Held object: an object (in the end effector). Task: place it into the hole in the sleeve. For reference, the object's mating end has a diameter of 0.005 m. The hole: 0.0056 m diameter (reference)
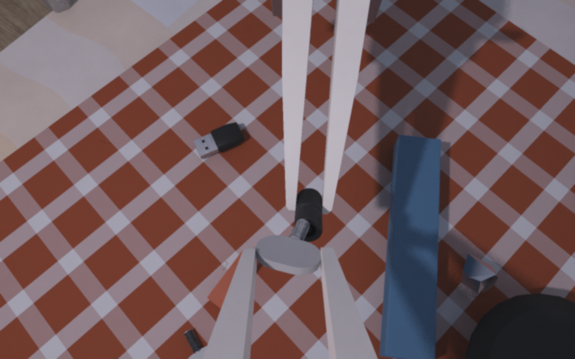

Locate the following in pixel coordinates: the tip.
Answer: (303, 224)
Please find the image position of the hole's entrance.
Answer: (308, 230)
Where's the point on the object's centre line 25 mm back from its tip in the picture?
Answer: (282, 265)
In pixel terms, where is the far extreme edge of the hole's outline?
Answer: (307, 237)
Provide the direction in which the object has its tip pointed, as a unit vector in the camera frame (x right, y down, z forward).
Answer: [0.27, -0.40, 0.87]
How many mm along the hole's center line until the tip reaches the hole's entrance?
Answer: 1.8 mm
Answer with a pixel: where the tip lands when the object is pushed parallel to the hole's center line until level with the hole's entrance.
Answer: (303, 222)
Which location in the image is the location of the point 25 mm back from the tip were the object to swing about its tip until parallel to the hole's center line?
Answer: (300, 269)
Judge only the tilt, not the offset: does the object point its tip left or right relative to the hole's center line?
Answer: right
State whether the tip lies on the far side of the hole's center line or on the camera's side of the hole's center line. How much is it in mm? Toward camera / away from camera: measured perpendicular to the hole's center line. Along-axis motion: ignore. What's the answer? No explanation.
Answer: camera's side, 3.4 mm
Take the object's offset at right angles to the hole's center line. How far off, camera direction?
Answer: 3.4 mm too close to the camera.
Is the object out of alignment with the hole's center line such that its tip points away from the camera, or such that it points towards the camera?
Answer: away
